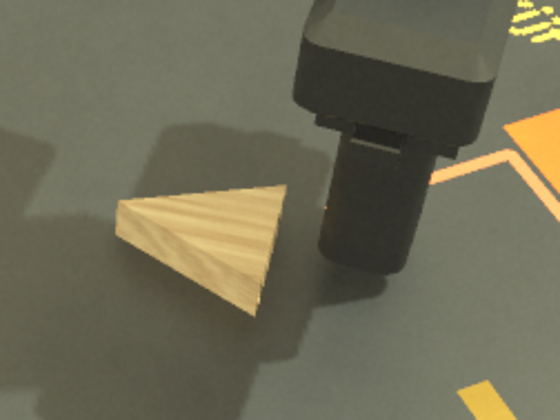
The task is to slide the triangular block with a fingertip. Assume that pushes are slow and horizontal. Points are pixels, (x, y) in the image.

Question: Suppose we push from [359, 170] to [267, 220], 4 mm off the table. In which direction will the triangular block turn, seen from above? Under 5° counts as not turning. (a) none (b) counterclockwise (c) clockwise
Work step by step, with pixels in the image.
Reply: In the image, it goes mostly left.
The center of mass is at [219, 239]. Projected to the push's height, it's at [218, 245].
The push's line passes through the center of mass.
Pushing left, through the center of mass, slides it with almost no turn.
Answer: a
